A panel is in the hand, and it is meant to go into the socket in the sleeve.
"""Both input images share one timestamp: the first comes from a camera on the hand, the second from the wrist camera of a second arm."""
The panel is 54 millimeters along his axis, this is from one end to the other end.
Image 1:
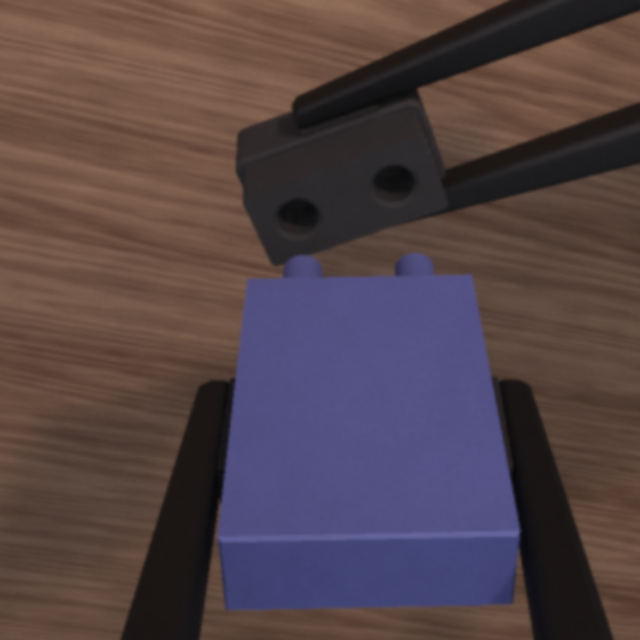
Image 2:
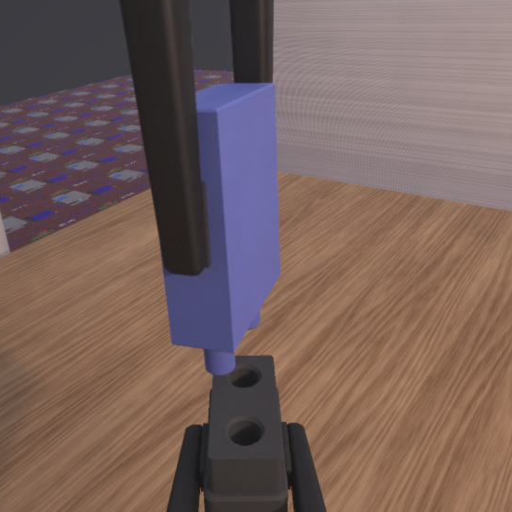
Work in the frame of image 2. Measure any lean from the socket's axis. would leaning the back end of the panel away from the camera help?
no

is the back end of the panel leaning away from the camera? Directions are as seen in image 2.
yes

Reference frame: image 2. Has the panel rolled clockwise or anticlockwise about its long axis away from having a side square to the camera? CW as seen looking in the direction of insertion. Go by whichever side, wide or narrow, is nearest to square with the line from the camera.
clockwise

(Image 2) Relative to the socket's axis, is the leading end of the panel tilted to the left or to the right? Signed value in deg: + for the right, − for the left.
2

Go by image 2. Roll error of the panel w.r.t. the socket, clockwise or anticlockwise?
clockwise

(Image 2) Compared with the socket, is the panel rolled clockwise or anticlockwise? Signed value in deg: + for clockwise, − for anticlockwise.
19
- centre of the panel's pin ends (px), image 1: x=358, y=267
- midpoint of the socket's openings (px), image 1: x=346, y=203
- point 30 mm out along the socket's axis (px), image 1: x=361, y=310
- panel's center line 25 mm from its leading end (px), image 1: x=362, y=382
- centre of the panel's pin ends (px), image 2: x=234, y=344
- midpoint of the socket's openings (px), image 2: x=244, y=401
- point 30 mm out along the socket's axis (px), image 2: x=242, y=293
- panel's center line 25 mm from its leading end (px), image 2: x=227, y=241
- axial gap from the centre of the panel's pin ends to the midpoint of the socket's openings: 17 mm
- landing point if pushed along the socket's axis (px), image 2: x=236, y=401
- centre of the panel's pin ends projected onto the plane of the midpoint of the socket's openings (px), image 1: x=350, y=211

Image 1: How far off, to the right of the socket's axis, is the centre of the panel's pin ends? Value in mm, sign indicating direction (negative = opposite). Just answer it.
0
